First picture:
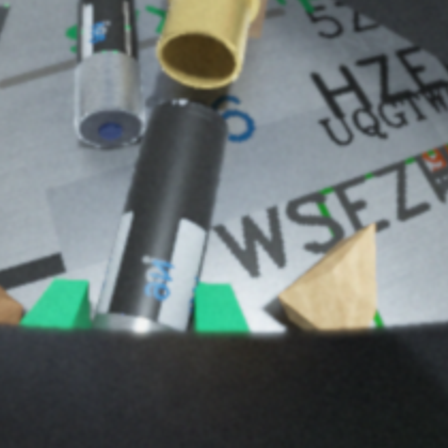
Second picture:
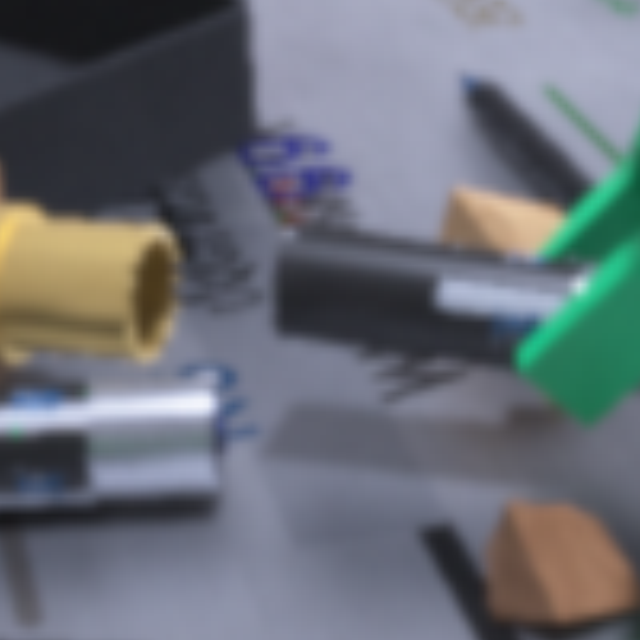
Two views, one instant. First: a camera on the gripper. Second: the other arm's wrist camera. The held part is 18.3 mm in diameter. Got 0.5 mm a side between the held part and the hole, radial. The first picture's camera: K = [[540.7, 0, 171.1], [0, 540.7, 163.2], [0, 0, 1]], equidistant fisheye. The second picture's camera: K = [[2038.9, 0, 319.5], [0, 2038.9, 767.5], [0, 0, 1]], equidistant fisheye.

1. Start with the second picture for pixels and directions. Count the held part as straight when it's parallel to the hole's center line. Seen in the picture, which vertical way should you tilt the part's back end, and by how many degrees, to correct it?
Up, 2.4°

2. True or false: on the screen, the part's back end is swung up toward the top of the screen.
False

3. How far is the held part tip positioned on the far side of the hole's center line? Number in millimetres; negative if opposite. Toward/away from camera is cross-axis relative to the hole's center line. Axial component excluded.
-0.1
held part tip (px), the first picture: (189,123)
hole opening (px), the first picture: (198,60)
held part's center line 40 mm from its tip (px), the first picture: (148,296)
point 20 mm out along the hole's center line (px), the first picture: (182,124)
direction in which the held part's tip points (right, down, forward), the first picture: [0.21, -0.86, 0.46]
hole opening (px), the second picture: (154,294)
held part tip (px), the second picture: (287,280)
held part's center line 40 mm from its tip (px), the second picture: (539,316)
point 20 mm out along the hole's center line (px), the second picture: (273,305)
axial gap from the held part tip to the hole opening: 21.9 mm
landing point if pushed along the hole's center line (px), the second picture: (156,269)
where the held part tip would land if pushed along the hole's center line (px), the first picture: (206,52)
